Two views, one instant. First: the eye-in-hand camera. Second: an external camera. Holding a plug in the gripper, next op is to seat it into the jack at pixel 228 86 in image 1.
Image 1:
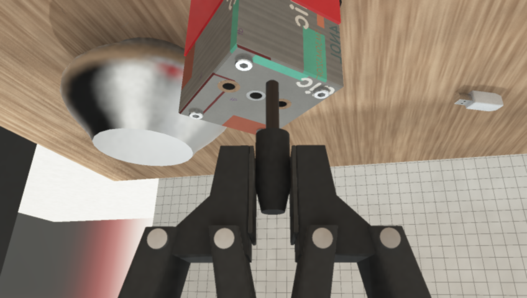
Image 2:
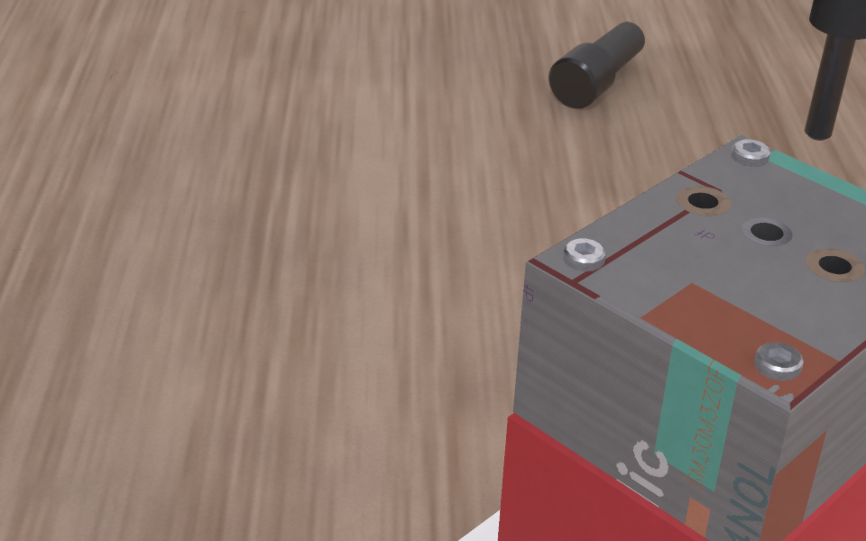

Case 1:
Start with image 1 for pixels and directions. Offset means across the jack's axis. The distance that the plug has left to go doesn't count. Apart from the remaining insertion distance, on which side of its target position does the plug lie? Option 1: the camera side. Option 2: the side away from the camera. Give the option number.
1

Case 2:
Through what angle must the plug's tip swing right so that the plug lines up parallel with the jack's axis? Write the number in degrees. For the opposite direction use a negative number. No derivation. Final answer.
+1.0
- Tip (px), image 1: (272, 82)
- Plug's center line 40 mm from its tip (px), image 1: (273, 210)
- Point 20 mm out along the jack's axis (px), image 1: (225, 139)
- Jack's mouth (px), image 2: (703, 200)
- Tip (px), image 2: (817, 135)
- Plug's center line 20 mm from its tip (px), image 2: (848, 10)
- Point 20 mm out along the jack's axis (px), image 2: (724, 76)
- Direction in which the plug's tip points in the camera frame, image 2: [-0.05, 0.81, 0.59]
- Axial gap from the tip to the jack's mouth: 6 mm
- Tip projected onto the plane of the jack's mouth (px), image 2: (809, 171)
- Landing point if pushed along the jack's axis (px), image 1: (272, 65)
